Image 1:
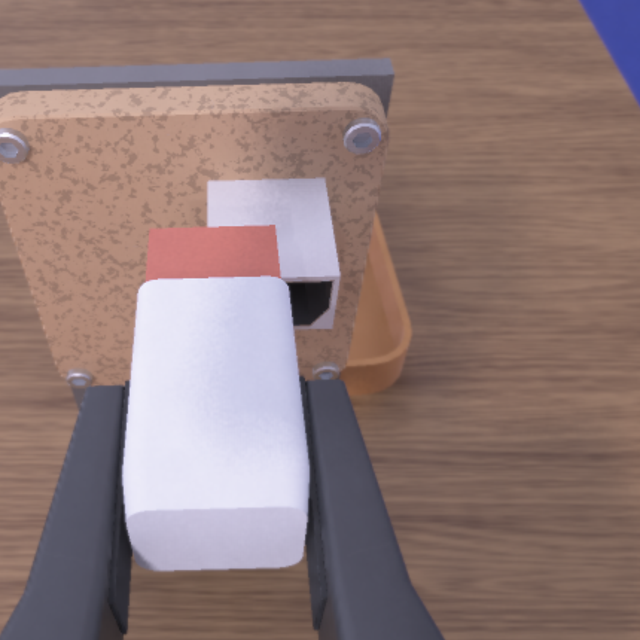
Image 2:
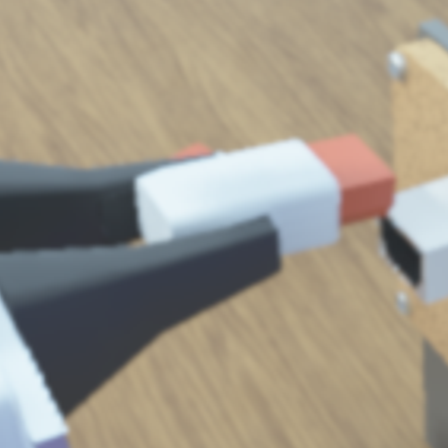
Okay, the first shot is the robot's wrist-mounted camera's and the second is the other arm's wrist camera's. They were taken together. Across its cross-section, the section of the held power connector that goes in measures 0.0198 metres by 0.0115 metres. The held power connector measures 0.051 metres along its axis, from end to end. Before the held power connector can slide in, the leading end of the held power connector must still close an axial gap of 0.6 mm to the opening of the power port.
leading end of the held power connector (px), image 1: (213, 253)
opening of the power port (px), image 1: (272, 305)
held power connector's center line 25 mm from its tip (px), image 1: (215, 371)
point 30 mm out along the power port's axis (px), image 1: (284, 454)
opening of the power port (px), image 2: (400, 251)
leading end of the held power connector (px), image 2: (375, 177)
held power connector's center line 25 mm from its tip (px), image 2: (270, 201)
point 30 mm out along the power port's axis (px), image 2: (277, 293)
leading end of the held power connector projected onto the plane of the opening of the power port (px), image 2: (377, 176)
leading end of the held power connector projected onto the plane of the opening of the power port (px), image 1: (213, 250)
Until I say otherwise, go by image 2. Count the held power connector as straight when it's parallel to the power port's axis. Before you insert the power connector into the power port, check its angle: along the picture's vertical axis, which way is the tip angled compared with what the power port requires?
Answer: Down
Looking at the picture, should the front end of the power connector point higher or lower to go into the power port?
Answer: higher
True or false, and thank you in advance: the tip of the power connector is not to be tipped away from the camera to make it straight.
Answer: True
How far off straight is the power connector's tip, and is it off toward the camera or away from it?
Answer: 3°, away from the camera
